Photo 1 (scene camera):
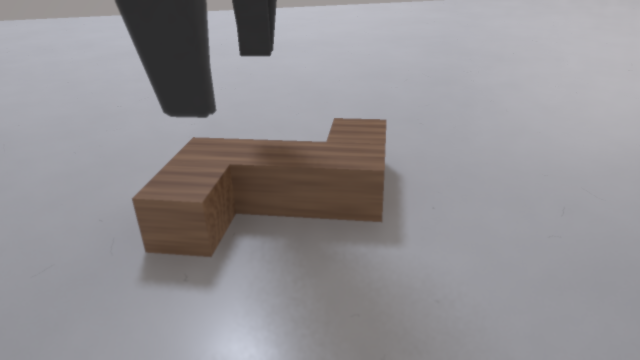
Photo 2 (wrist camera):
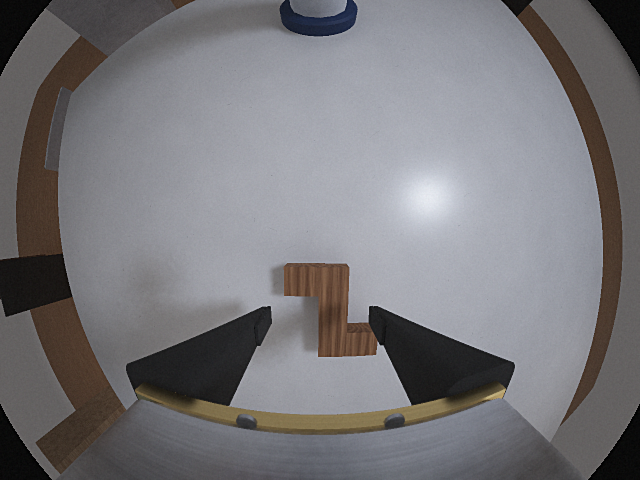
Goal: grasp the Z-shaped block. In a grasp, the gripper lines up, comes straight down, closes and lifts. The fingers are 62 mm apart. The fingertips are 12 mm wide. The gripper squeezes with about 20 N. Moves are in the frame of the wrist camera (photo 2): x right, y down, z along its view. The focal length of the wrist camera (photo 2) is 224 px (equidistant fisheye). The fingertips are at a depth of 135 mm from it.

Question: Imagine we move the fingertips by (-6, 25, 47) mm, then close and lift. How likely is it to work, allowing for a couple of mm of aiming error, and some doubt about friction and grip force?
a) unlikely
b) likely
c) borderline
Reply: a

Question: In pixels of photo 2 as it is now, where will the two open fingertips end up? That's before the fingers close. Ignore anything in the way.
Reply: (277, 324) and (349, 324)

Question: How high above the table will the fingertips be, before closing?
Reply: 5 mm

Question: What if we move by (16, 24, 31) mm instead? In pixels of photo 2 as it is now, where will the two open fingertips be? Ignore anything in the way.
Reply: (301, 331) and (378, 329)

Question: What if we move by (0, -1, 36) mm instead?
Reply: (281, 299) and (359, 298)
